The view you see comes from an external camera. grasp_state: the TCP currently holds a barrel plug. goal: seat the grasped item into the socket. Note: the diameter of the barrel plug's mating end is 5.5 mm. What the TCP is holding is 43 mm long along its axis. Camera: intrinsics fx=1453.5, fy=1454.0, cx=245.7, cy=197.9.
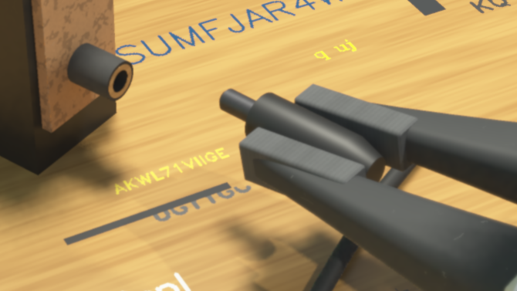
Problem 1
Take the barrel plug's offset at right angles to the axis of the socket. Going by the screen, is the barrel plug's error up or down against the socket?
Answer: The error is up on the screen.
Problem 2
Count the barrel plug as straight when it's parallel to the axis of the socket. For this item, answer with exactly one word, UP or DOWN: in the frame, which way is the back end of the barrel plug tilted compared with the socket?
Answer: DOWN
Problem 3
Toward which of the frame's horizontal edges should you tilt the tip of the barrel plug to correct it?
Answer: Toward the bottom edge
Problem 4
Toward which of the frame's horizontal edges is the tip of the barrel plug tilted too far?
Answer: Toward the top edge
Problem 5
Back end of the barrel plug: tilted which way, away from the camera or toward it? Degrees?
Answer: Toward the camera, 4.9°
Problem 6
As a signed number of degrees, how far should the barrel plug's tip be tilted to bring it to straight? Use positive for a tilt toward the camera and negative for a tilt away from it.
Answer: +4.9°
